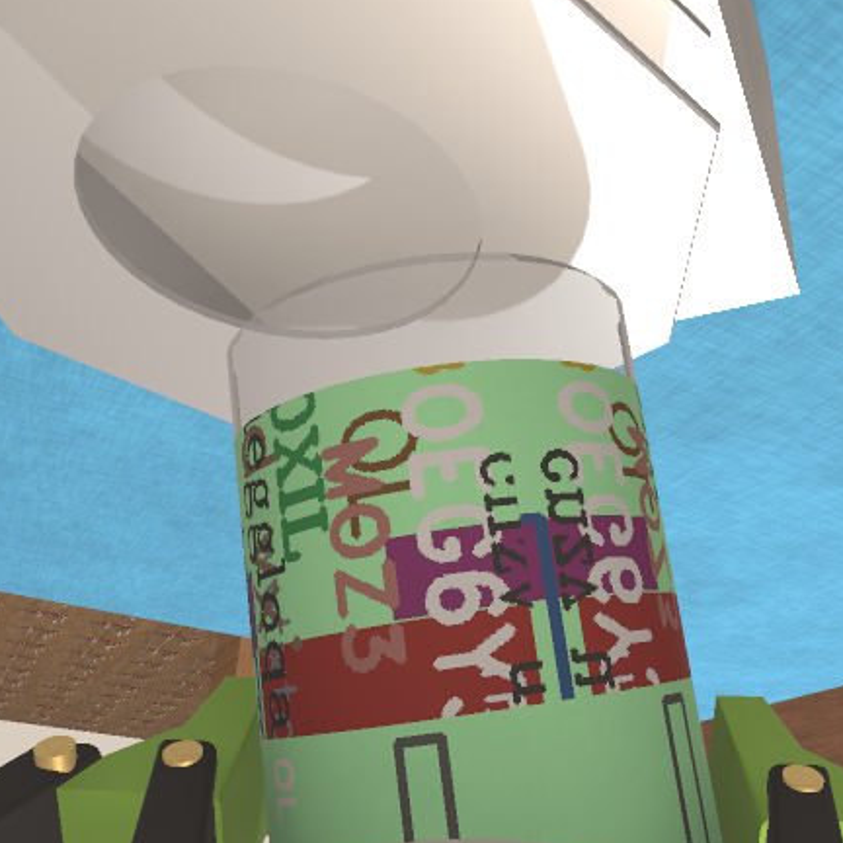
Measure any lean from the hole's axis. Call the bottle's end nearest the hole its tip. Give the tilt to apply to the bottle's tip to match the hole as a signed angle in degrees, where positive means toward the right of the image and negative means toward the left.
+13°
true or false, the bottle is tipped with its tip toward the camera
true
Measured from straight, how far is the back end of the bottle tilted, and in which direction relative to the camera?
13°, away from the camera
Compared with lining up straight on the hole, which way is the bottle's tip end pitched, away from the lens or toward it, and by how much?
Toward the lens, 13°
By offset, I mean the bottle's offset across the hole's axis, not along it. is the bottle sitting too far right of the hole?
yes
